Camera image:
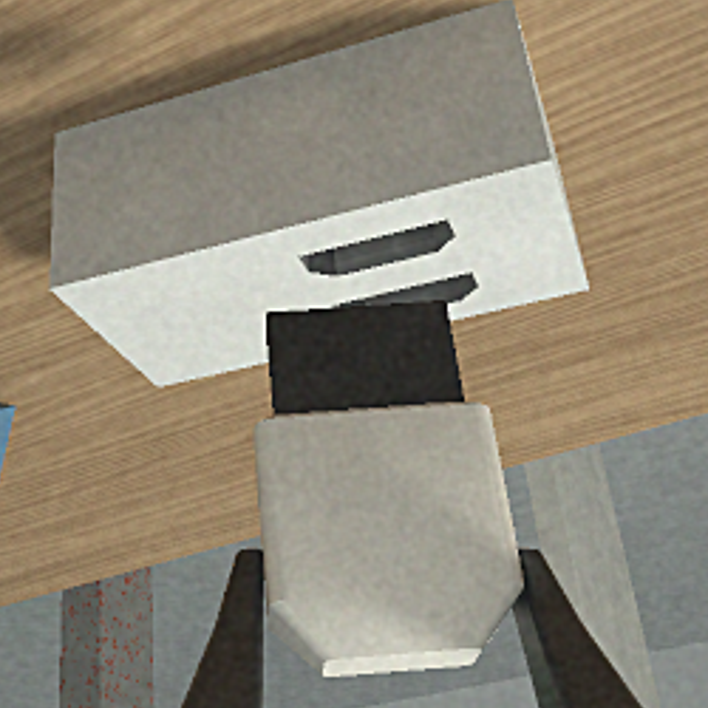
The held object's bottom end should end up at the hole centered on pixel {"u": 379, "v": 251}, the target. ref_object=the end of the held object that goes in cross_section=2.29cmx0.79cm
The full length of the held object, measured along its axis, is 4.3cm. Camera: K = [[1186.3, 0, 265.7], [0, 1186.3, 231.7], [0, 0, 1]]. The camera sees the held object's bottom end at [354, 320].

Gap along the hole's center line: 21.9 mm

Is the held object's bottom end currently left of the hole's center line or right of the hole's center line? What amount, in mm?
Left, 4.7 mm

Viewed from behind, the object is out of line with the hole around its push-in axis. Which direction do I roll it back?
Counterclockwise

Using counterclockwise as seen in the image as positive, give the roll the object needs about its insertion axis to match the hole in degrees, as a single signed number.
21

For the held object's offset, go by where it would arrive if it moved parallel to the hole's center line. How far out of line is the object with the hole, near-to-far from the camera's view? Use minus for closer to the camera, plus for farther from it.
-20.2 mm
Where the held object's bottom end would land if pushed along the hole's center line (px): [337, 181]
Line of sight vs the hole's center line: 59°
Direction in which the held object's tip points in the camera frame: [-0.08, -0.84, 0.54]

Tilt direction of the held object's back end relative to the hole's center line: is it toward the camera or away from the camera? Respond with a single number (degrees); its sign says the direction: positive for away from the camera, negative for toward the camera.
0
